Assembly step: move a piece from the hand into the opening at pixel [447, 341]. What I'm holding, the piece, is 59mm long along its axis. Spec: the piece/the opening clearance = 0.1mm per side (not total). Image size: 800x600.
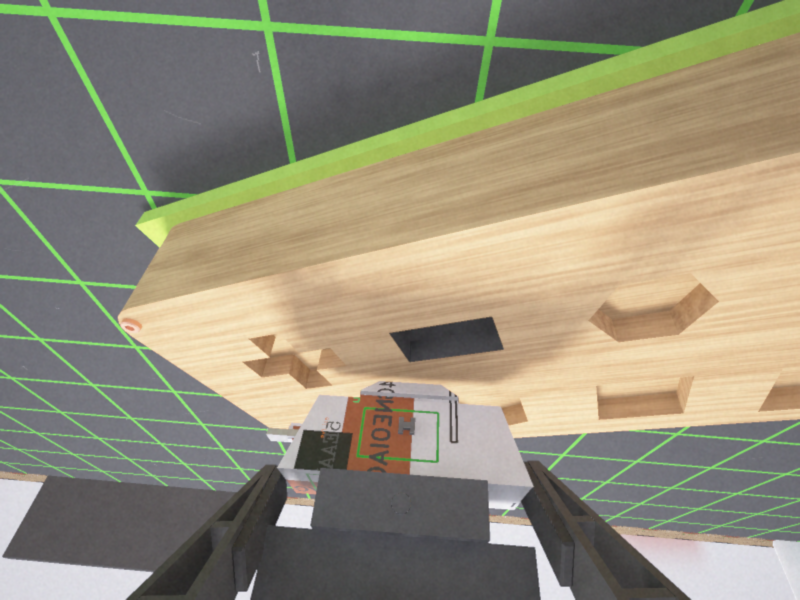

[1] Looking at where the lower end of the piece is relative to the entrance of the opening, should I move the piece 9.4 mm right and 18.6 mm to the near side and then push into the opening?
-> Not yet. Turn the piece 21° counterclockwise, as seen from its back end. Then make that move, and push it straight in.
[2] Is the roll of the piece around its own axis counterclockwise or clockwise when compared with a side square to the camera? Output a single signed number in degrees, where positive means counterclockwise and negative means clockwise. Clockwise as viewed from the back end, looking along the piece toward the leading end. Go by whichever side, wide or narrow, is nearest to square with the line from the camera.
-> 1
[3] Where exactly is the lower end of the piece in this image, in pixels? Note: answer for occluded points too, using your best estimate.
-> x=410, y=390
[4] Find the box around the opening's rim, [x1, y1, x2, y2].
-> [388, 316, 504, 362]
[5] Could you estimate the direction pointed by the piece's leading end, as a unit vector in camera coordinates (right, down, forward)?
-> [0.07, -0.79, 0.61]
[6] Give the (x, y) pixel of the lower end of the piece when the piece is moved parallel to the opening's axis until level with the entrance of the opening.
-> x=411, y=375
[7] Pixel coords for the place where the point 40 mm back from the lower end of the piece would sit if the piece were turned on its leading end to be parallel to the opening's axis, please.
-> x=399, y=551
